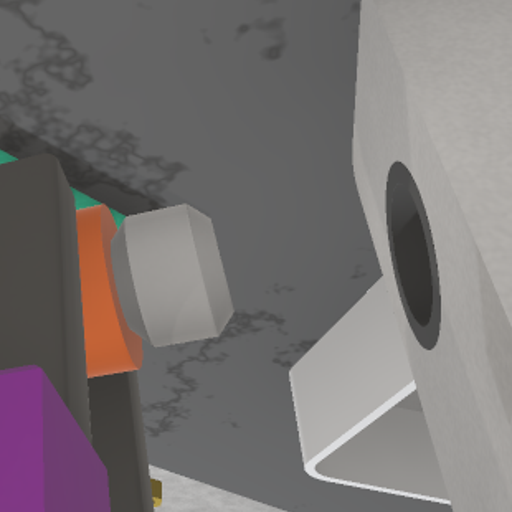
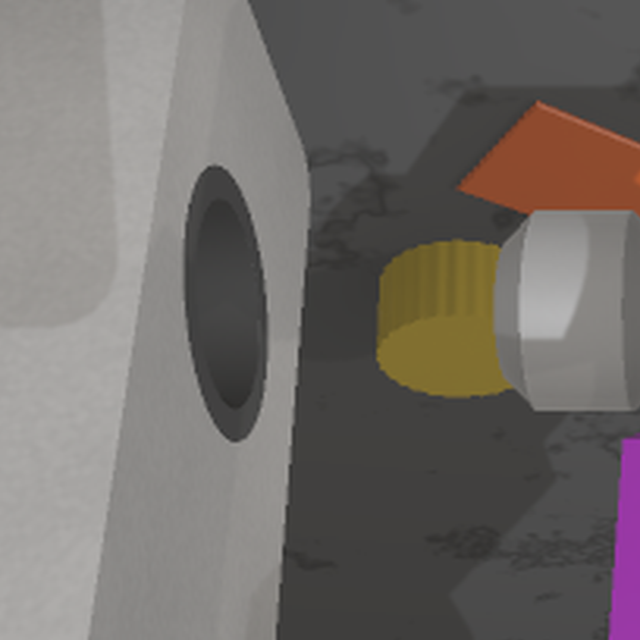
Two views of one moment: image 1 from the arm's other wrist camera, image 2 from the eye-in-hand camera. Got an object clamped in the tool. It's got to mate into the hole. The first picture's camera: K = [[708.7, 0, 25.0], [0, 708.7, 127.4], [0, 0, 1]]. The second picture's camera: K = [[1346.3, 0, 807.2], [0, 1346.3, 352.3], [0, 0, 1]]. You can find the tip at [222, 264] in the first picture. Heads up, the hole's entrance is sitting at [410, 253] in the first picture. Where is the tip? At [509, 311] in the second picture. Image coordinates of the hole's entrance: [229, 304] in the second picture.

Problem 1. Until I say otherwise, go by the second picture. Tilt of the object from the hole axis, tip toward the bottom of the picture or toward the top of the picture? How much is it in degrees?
3 deg up
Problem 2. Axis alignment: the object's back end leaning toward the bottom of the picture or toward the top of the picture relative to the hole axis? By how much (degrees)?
3 deg down
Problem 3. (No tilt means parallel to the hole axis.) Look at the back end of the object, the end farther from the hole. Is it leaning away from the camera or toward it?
Toward it
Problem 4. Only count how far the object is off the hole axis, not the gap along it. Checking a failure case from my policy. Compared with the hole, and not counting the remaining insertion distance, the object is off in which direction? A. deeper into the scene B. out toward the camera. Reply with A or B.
A
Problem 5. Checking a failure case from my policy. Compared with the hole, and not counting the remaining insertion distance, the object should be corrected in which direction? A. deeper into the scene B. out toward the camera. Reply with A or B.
B
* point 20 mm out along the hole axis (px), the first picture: [250, 263]
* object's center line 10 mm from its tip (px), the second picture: [619, 311]
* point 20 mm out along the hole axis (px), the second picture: [463, 291]
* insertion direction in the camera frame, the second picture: [-0.99, 0.06, -0.13]
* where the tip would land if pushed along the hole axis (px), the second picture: [234, 327]
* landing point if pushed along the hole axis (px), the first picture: [414, 252]
